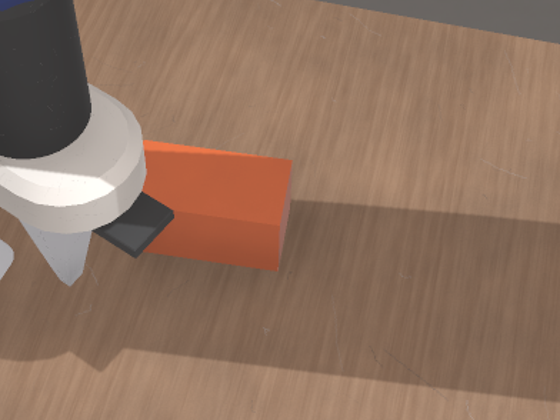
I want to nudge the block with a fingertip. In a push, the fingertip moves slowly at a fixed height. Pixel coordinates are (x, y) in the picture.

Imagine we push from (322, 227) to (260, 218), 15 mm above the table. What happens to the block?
It slides along with almost no turn.
